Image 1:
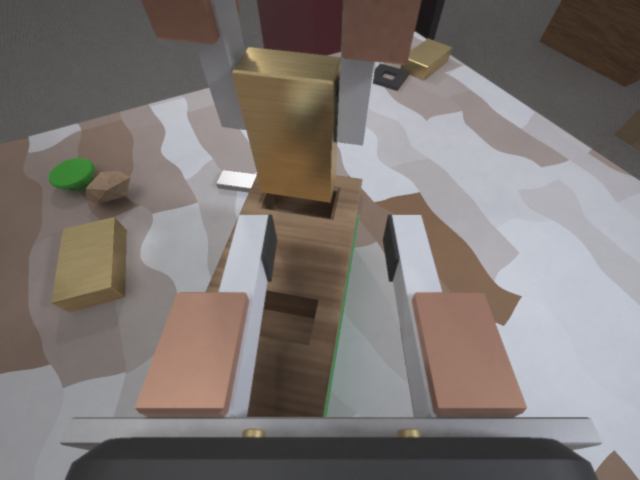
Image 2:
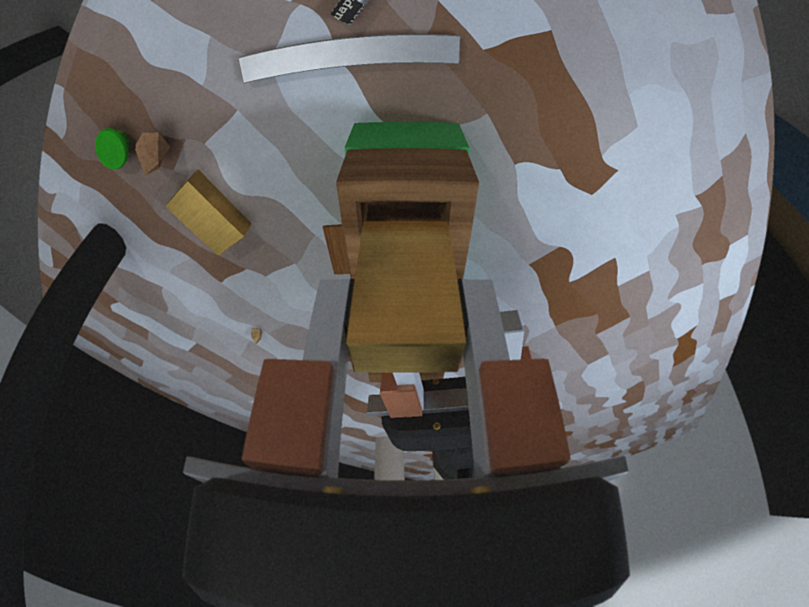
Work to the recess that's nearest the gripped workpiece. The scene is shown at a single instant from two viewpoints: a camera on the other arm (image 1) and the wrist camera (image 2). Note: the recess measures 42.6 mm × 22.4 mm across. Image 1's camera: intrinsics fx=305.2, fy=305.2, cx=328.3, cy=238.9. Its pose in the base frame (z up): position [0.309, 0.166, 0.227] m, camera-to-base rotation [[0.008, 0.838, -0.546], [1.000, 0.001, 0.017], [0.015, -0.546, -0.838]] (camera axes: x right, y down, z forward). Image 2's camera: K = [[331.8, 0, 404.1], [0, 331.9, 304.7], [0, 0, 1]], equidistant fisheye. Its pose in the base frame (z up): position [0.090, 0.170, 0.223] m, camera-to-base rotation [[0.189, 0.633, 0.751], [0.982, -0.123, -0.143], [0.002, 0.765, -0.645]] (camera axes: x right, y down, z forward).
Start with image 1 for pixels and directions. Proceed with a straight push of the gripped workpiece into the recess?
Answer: Yes. It's lined up and straight, so push it straight in.
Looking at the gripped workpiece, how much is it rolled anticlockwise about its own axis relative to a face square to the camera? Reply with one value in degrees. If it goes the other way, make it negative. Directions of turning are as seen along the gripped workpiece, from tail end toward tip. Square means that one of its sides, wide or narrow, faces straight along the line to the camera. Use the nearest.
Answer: -17
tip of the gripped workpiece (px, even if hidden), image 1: (299, 185)
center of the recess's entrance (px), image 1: (299, 197)
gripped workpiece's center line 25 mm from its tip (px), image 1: (296, 151)
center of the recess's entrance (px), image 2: (403, 222)
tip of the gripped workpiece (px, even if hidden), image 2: (405, 236)
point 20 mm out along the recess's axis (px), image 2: (403, 247)
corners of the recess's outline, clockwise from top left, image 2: (359, 204), (447, 204), (443, 239), (363, 239)
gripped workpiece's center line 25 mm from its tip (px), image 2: (405, 272)
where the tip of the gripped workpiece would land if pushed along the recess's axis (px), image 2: (405, 223)
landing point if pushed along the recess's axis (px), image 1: (300, 198)
